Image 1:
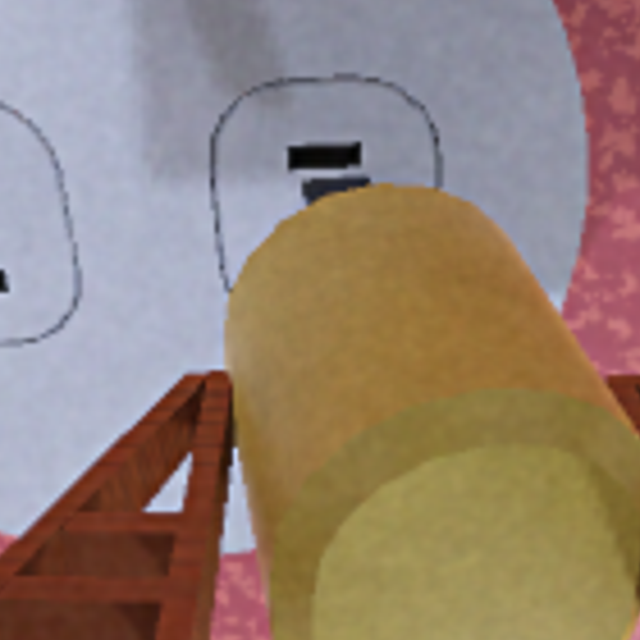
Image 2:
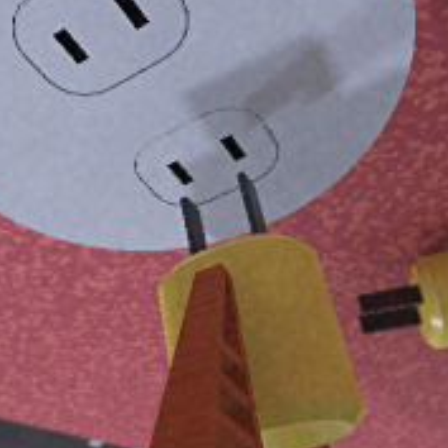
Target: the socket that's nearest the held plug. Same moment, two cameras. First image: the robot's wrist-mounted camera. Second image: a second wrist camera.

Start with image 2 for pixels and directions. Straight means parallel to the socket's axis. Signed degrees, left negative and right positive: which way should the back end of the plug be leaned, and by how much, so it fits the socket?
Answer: -4°
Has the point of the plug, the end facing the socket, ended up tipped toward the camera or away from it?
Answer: Toward the camera
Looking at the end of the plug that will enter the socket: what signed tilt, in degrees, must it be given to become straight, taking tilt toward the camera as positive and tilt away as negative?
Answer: -8°
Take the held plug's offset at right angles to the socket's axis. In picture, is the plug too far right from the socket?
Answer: Yes
